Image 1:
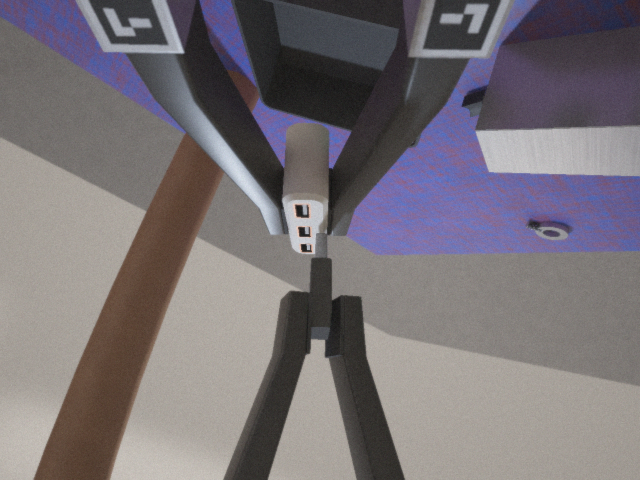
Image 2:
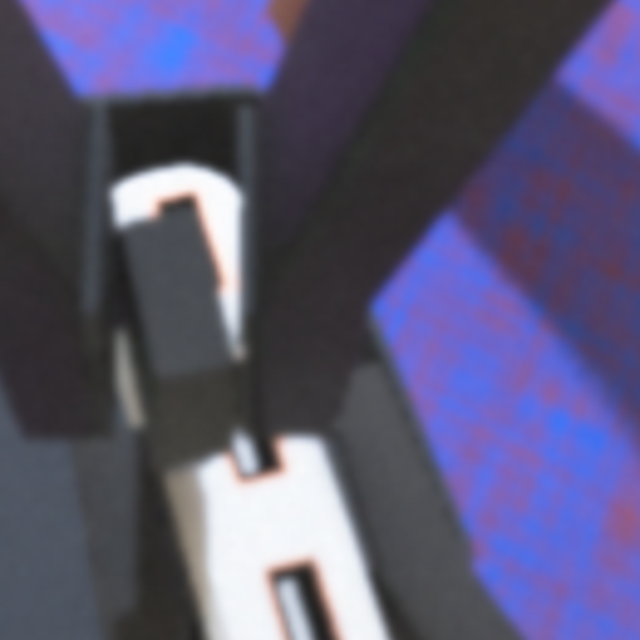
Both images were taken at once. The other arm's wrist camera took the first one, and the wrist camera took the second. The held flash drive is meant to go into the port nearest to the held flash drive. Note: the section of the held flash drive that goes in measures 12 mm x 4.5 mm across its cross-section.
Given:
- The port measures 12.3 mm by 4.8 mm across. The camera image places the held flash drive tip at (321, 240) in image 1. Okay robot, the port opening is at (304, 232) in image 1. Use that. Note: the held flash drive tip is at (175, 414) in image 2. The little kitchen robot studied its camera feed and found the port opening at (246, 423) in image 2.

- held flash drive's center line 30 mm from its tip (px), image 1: (319, 310)
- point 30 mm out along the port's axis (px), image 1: (301, 305)
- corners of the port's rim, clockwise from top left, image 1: (297, 226), (310, 226), (310, 237), (299, 236)
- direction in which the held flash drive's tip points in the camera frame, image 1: [0.01, -0.85, 0.53]
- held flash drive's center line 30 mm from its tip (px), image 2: (177, 324)
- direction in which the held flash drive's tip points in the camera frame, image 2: [-0.02, 0.21, 0.98]
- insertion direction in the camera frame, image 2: [0.03, 0.42, 0.91]
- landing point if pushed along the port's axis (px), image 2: (176, 428)
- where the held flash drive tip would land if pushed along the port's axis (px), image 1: (321, 233)
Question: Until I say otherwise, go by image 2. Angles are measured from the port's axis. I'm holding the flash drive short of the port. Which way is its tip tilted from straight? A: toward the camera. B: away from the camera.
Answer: B
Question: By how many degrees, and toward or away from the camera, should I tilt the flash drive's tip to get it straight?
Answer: 13 degrees, toward the camera.
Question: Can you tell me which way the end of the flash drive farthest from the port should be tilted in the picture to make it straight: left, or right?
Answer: Left
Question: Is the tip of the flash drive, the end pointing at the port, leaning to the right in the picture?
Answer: No
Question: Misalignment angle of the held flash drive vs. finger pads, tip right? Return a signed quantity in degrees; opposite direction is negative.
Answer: -3
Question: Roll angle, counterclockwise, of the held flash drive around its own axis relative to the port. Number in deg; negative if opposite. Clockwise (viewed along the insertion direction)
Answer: -3
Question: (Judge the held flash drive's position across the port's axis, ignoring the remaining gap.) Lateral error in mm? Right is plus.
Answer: -7 mm
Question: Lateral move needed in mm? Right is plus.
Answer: 7 mm
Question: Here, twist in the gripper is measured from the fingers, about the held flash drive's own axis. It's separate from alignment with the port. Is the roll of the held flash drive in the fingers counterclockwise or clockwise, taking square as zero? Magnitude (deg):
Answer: counterclockwise, 13 degrees
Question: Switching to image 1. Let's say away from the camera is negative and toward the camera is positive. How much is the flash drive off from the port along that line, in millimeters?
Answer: -1 mm
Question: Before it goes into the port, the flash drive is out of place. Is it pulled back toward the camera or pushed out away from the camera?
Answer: Pushed out
